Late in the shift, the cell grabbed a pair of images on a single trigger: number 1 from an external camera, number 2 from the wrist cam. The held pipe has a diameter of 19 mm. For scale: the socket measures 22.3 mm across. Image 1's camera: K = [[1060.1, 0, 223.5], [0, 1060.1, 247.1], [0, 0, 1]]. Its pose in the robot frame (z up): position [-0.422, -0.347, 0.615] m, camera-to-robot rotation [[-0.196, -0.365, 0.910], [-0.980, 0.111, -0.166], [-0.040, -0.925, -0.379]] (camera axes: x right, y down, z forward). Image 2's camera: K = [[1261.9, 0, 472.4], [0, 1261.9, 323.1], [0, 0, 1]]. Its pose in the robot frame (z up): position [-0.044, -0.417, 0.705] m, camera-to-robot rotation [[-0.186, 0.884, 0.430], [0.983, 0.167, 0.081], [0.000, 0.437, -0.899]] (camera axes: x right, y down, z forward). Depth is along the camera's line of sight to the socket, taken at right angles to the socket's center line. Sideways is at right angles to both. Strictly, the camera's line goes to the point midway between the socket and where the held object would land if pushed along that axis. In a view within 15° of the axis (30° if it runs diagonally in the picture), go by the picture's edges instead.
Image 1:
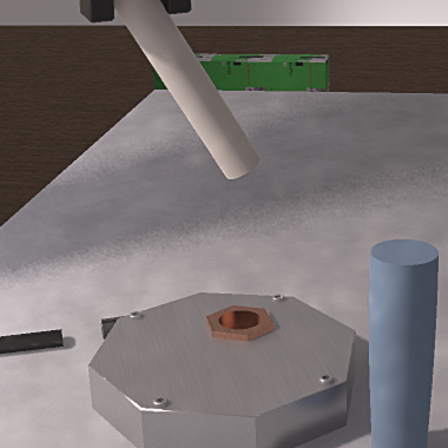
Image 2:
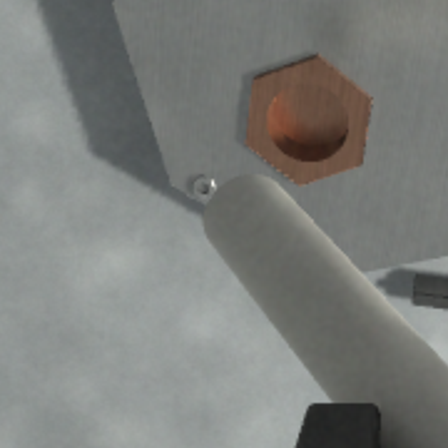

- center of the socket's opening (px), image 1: (239, 319)
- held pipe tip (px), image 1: (243, 167)
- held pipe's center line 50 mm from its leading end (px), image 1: (188, 82)
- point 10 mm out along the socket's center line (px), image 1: (239, 302)
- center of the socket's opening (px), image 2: (307, 123)
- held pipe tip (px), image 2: (246, 216)
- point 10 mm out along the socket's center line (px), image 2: (303, 134)
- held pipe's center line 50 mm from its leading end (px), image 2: (342, 329)
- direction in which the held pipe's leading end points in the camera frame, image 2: [-0.48, -0.47, 0.74]
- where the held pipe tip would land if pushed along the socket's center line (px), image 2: (296, 104)
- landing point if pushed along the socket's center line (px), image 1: (248, 322)
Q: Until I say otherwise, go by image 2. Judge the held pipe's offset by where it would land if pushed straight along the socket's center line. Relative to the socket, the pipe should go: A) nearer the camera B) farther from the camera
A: B
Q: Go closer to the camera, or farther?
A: Farther.
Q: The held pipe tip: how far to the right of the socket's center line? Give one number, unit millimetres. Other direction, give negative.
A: -5
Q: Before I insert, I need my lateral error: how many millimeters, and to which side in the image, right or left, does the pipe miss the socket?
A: 5 mm, left
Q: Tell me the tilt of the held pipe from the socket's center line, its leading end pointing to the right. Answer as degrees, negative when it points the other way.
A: -29
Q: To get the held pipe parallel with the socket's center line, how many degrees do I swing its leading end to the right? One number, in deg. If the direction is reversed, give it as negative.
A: 29
